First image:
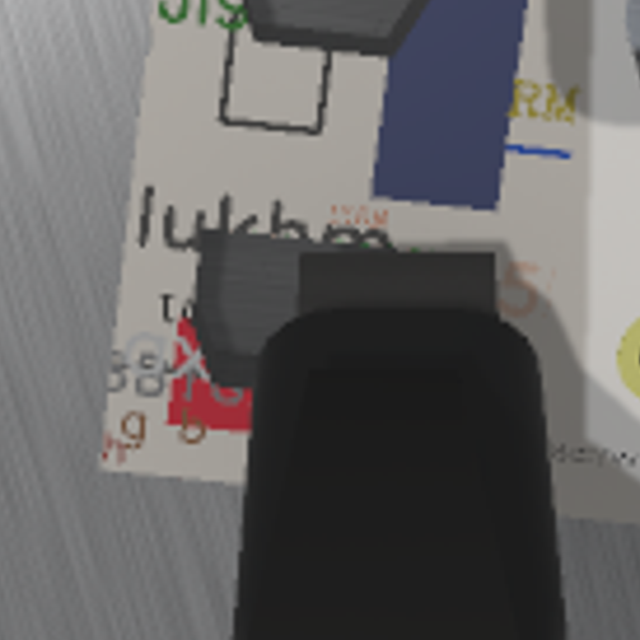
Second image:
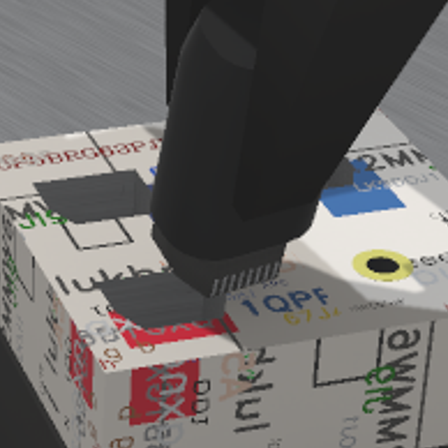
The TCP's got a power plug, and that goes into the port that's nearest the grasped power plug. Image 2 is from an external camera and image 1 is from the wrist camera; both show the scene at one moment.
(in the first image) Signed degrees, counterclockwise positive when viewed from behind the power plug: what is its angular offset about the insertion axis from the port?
+8

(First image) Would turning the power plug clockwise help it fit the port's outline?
Yes.

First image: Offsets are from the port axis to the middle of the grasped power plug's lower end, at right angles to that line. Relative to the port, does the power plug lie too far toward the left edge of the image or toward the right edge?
It lies too far toward the right edge.

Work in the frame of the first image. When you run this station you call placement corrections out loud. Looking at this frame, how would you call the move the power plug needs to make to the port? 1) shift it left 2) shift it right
1

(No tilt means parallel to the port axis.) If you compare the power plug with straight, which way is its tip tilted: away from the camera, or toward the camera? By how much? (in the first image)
Toward the camera, 18 degrees

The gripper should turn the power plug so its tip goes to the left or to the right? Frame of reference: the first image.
So the tip goes to the left.

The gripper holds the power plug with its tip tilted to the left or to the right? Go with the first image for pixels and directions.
The tip is tilted to the right.
